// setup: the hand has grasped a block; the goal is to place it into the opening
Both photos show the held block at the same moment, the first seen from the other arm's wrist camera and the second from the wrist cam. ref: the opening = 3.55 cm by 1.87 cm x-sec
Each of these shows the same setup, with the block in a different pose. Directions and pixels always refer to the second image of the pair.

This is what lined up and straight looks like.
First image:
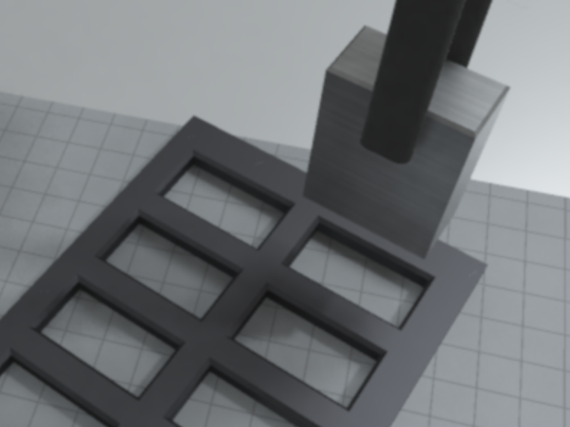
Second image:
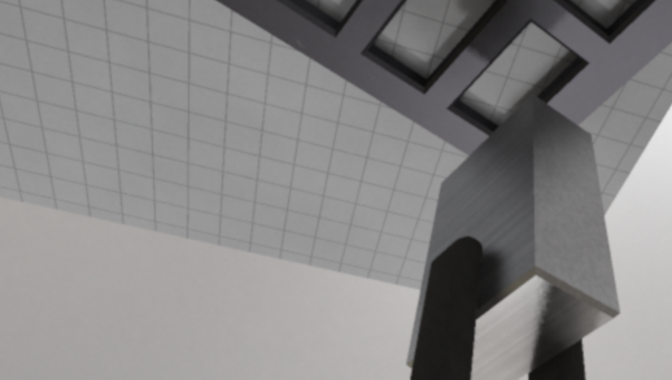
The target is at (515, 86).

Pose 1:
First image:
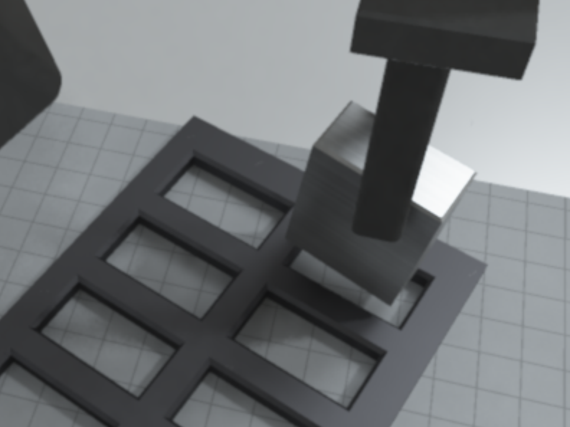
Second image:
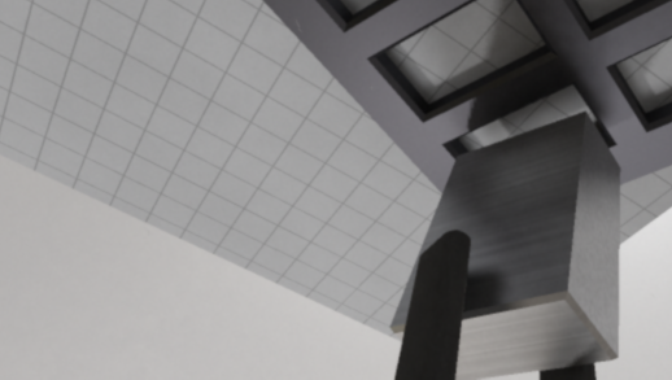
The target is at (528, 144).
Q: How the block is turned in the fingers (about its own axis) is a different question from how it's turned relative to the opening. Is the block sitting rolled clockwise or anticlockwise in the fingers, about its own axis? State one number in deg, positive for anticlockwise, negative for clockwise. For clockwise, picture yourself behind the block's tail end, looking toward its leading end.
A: -20
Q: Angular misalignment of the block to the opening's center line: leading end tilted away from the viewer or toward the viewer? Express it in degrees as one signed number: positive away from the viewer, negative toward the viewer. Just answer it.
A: -1
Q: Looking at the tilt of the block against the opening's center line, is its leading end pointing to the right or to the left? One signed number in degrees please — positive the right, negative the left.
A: 6
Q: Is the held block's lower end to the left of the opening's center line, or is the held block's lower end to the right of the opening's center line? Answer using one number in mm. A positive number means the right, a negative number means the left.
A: 2
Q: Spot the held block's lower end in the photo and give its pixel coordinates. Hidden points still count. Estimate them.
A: (536, 159)
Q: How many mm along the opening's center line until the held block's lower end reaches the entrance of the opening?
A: 7 mm

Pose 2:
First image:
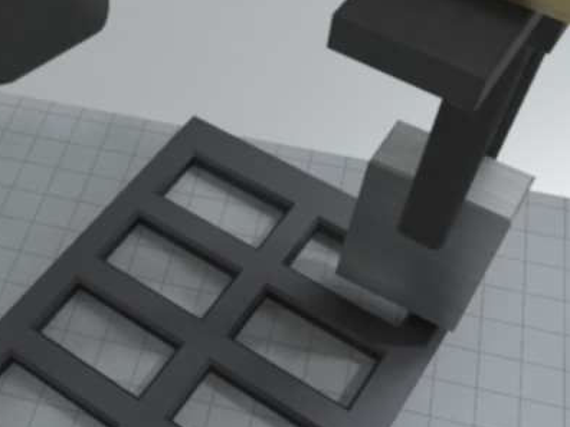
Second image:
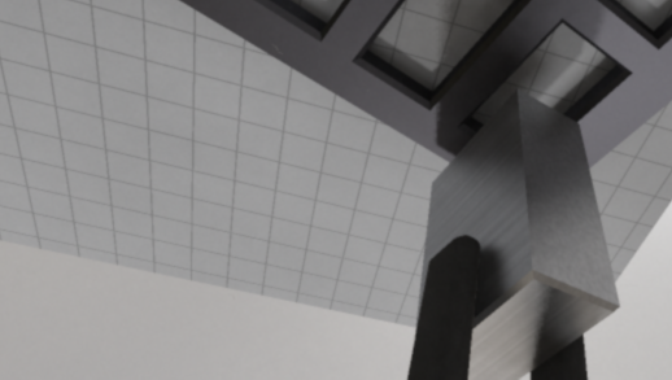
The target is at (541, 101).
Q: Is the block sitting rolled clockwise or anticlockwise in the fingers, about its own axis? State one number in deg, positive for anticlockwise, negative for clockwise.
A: 3
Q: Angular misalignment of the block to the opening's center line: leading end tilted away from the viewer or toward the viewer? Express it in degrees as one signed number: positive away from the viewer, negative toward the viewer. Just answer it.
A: -3
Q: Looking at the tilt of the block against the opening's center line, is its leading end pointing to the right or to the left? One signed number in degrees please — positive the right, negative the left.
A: -4
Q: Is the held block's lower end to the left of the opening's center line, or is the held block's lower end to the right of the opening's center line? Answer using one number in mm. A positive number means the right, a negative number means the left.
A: -9
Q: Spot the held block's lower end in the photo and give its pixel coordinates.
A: (503, 151)
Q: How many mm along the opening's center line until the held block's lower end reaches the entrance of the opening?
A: 6 mm

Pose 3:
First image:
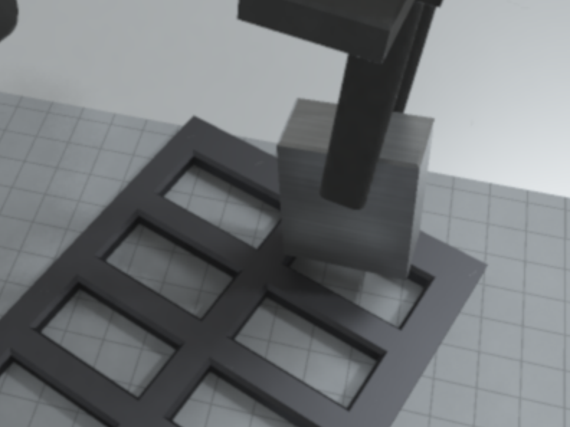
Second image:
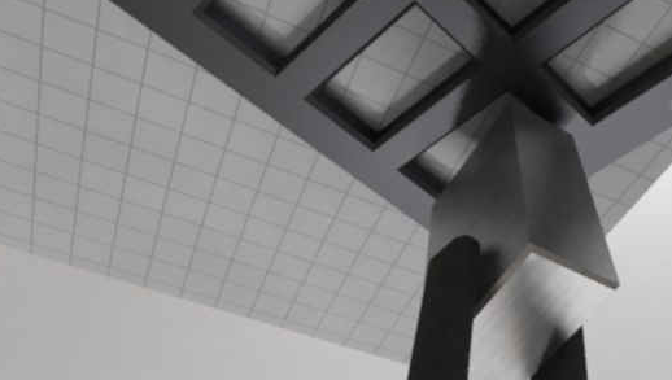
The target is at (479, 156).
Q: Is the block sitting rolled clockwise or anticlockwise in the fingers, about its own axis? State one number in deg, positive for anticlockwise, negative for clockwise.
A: 5
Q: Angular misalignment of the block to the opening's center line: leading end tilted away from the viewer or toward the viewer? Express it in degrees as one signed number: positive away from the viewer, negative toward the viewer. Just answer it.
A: 7
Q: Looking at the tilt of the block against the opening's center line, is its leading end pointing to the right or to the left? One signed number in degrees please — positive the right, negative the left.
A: -5
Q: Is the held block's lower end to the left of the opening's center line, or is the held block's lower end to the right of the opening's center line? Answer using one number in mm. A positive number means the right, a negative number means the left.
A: 5
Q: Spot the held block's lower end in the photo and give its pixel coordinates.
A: (500, 169)
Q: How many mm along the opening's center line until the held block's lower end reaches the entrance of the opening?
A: 5 mm

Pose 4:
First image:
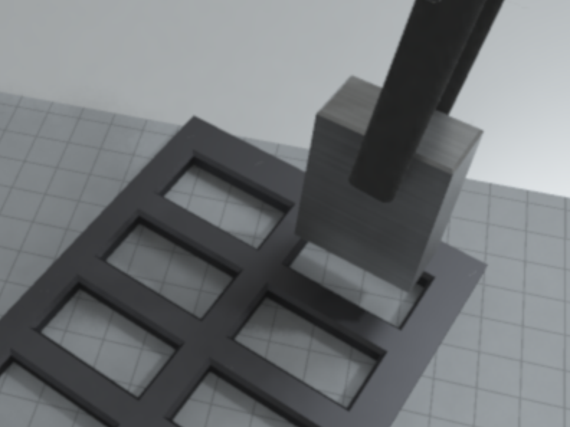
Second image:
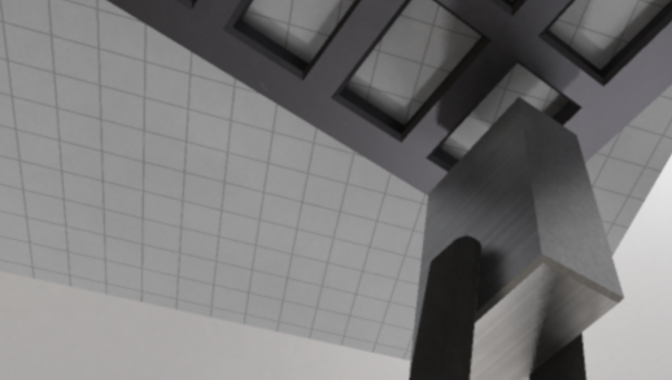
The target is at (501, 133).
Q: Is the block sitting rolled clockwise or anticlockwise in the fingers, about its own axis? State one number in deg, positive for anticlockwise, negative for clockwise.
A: 0
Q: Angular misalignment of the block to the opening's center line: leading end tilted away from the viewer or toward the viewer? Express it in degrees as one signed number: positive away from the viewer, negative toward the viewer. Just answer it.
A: -1
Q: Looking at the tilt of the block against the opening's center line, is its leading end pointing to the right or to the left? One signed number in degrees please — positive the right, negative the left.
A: -5
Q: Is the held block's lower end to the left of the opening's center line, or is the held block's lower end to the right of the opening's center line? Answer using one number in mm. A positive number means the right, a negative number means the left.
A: 0
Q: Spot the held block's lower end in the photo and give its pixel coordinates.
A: (500, 162)
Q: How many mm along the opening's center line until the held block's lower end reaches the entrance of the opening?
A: 13 mm

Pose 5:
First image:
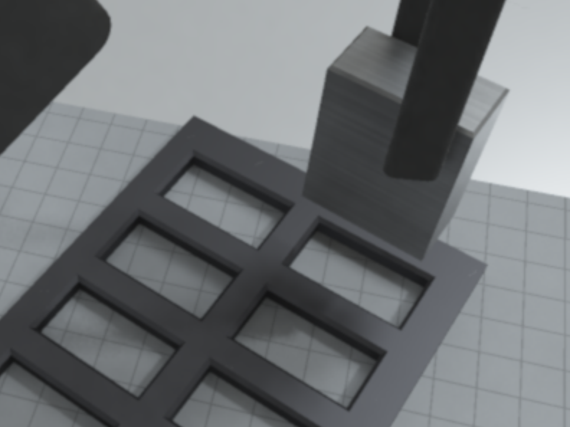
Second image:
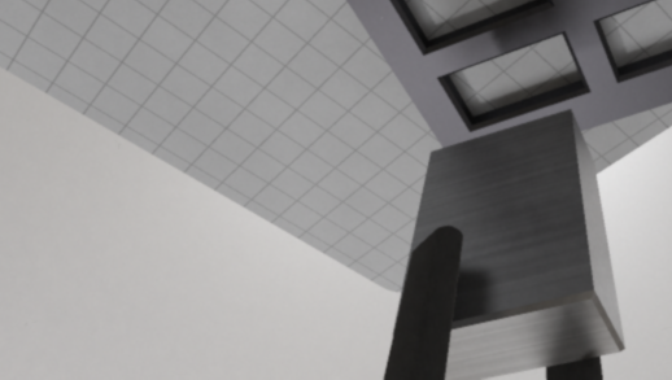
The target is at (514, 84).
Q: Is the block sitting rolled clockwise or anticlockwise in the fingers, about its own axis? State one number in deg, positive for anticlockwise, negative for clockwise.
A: -29
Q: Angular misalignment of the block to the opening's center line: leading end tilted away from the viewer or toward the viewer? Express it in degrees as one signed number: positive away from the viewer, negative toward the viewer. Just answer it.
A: -1
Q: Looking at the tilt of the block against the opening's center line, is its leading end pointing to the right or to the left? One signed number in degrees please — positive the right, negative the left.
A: 0
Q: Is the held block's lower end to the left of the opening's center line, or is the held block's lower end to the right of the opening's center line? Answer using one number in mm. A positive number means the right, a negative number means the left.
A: 0
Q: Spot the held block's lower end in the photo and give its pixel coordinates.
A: (513, 155)
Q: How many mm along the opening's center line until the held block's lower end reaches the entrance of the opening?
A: 29 mm
